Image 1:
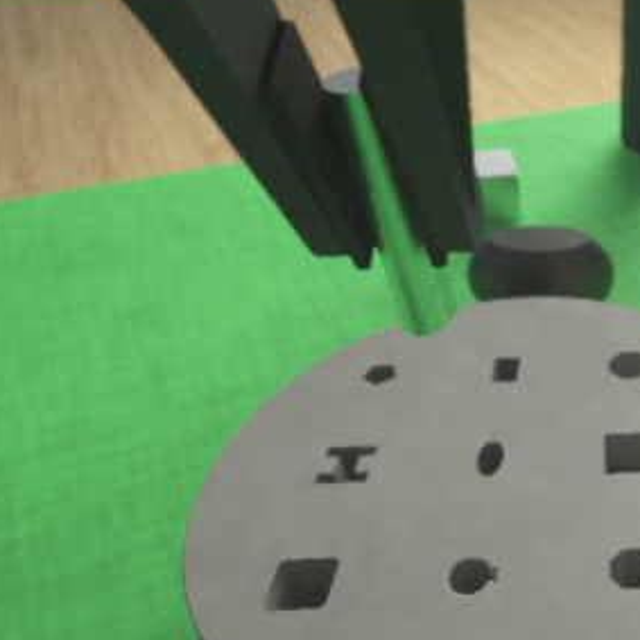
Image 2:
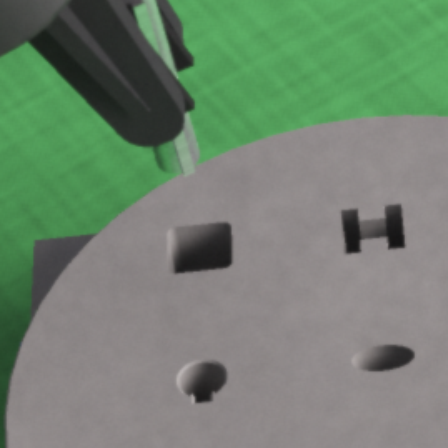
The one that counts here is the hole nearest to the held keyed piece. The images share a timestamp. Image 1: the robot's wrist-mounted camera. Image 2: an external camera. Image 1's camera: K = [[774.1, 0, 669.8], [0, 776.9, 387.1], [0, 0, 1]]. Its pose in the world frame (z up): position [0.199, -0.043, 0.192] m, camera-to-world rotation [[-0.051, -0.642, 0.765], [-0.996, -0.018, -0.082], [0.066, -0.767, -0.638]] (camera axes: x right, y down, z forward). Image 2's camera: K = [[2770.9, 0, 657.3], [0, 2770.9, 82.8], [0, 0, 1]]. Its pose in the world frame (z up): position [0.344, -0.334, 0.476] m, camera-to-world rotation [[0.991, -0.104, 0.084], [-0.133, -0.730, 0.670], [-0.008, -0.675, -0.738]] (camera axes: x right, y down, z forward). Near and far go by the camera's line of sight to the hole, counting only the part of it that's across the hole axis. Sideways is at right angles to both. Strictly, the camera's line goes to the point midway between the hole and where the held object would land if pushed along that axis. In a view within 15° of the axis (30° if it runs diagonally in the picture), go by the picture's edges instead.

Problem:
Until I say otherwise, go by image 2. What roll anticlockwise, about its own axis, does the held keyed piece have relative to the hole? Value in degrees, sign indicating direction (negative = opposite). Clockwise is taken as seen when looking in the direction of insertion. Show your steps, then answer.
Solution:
Across its tip, its midline runs from (158,166) to (198,148)
Matched to the hole, that would run from (156,161) to (200,154)
So it's rolled about 24° anticlockwise
=> 24
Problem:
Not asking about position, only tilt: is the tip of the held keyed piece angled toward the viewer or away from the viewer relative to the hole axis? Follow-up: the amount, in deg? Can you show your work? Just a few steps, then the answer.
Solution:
Tip at (178,157)
30 mm back along its center line: (138,28)
If it were straight, that would be at (153,27)
The difference has a component of 2.5 px away from the viewer
At about 4.03 px/mm, that's 2.5 / 4.03 = 0.6 mm
Its tail end leans asin(0.6 / 30) = 1° that way, so its tip points toward the viewer
=> 1° toward
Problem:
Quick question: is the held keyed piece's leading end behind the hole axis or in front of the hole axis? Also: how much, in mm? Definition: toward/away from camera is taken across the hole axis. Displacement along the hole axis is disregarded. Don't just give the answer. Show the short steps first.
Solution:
Image 2: tip at (178,157), hole at (202,378)
Image 1: tip at (426,320), hole at (469,575)
Let g be the gap along the axis, d the offset away from image 2's camera, and s the offset to the right in image 2
s ≈ 3.4 mm
In image 2 it looks 37.7 mm out along the axis: 0.67 g + 0.75 d = 37.7
In image 1 it looks 4.3 mm across the axis (right is positive): -0.97 d + 0.23 s = 4.3
Solving: g = 60.3 mm, d = -3.6 mm
=> 3.6 mm in front
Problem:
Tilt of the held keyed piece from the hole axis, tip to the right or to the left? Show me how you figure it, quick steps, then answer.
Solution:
Tip at (178,157)
30 mm back along its center line: (138,28)
If it were straight, that would be at (153,27)
The difference has a component of 14.1 px to the left
At about 6.21 px/mm, that's 14.1 / 6.21 = 2.3 mm
Its tail end leans asin(2.3 / 30) = 4° that way, so its tip points to the right
=> Right
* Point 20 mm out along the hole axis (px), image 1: (450,510)
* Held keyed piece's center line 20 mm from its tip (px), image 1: (393,210)
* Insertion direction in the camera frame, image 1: [0.01, 0.77, 0.64]
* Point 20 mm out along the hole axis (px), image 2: (187,306)
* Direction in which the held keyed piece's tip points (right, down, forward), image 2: [0.10, 0.72, 0.68]
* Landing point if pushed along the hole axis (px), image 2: (222,389)
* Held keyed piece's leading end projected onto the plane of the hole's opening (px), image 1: (487,560)
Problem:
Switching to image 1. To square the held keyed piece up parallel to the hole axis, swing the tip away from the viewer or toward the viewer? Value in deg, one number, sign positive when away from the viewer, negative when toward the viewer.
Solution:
-4
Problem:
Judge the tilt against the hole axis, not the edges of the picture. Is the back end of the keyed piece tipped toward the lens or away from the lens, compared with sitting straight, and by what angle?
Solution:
Toward the lens, 4°
